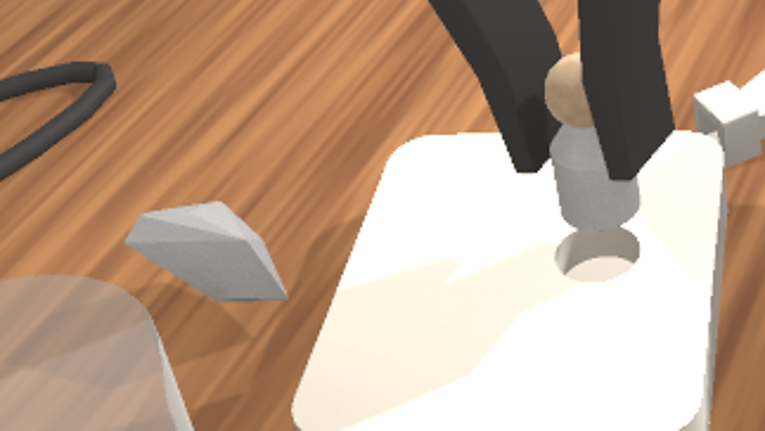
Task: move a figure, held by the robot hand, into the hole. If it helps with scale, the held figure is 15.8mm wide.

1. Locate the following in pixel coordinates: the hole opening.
(597, 252)
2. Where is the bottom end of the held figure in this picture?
(600, 206)
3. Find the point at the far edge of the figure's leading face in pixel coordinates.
(597, 183)
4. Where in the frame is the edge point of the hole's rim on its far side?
(594, 224)
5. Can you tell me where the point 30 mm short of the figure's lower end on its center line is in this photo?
(581, 81)
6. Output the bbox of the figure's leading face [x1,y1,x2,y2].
[563, 182, 638, 231]
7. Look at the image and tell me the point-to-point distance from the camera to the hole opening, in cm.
29.6 cm
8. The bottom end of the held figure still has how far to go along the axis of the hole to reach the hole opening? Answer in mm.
9.2 mm
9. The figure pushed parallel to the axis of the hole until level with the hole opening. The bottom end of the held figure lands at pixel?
(605, 242)
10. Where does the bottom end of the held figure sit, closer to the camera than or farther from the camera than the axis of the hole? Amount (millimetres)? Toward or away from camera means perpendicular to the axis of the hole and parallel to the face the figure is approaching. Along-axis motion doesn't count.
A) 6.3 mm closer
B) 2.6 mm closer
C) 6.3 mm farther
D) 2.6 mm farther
D
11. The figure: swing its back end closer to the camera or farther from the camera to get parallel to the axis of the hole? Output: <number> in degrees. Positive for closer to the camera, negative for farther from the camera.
1
